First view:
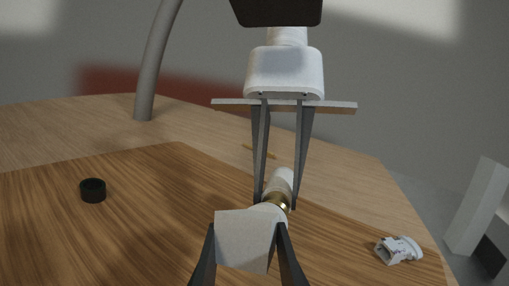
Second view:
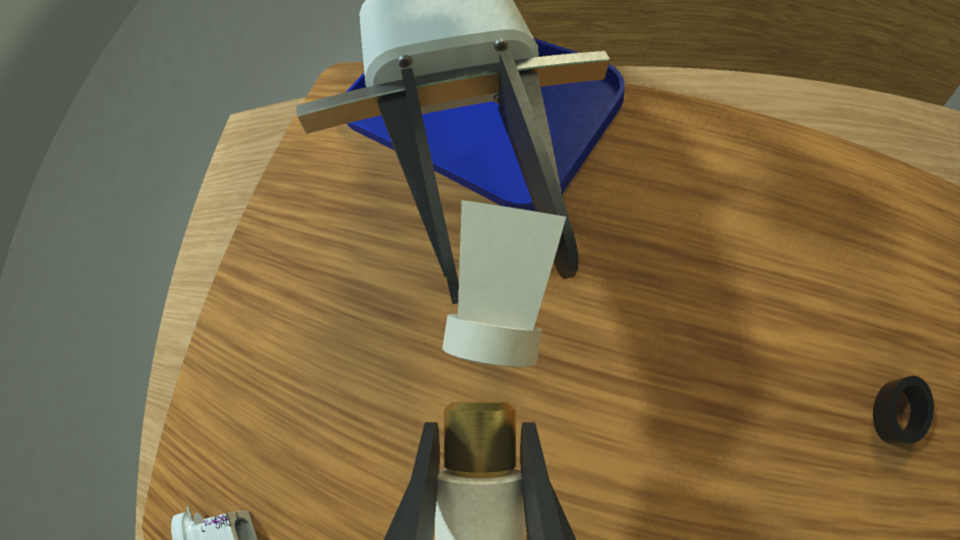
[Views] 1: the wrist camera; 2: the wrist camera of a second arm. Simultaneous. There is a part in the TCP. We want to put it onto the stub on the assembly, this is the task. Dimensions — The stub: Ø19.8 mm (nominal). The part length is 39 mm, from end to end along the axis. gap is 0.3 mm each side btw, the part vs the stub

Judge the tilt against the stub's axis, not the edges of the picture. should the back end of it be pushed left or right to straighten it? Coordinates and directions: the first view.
right
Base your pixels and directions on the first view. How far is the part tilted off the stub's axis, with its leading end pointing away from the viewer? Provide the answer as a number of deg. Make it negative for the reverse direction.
12
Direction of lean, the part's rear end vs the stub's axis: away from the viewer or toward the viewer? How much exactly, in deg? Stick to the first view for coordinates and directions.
12° toward
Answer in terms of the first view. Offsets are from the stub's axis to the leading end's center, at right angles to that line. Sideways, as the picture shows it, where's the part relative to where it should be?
Too far left
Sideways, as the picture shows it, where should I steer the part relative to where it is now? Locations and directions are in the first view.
Further right
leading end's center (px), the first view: (266, 223)
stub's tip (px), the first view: (273, 214)
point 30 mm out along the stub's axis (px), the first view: (266, 239)
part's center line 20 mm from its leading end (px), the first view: (254, 232)
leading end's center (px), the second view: (489, 356)
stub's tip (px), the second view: (480, 402)
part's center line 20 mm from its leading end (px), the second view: (500, 285)
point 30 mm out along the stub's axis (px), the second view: (480, 296)
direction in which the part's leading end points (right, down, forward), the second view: [-0.16, 0.99, -0.03]
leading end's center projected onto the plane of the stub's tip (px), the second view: (489, 402)
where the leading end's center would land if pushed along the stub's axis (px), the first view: (269, 214)
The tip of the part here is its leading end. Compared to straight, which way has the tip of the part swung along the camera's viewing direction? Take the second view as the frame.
Away from the camera
